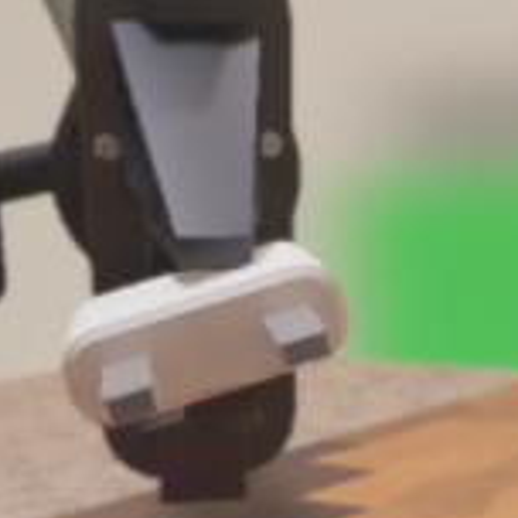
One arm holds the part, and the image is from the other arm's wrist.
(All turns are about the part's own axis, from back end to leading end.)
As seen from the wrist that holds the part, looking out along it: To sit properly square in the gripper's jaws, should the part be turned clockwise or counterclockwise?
counterclockwise

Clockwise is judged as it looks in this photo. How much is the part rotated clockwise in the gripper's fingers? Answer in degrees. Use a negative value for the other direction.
-15
